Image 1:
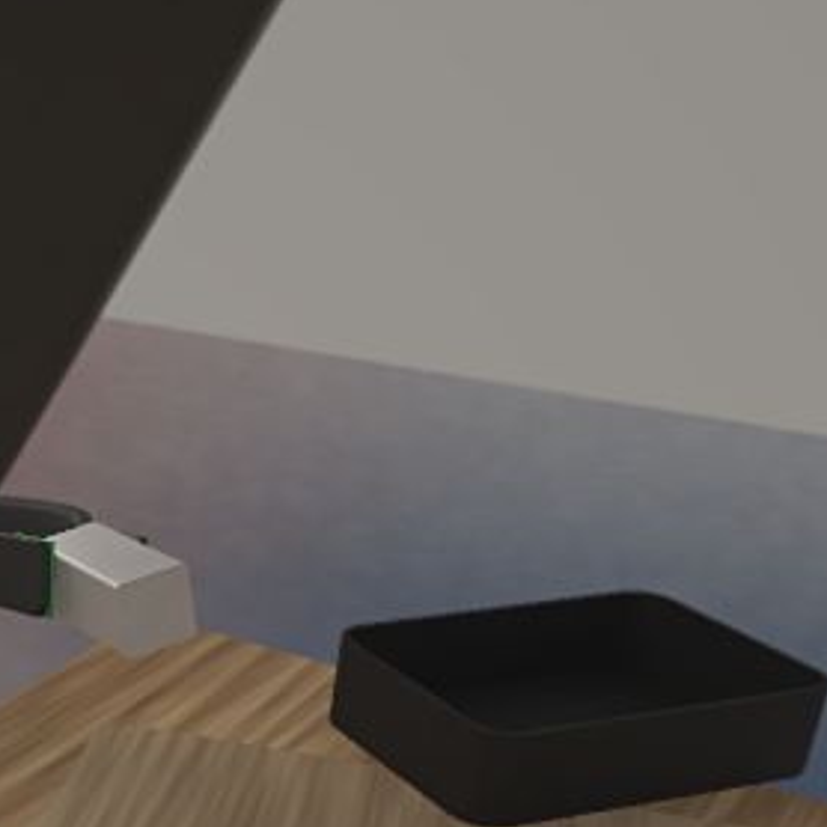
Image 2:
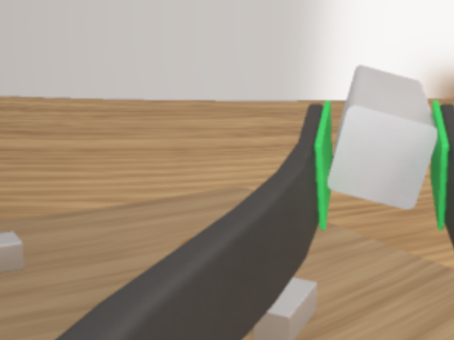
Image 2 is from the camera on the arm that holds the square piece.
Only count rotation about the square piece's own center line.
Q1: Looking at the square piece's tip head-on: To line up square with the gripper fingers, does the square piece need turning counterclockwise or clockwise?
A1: Clockwise
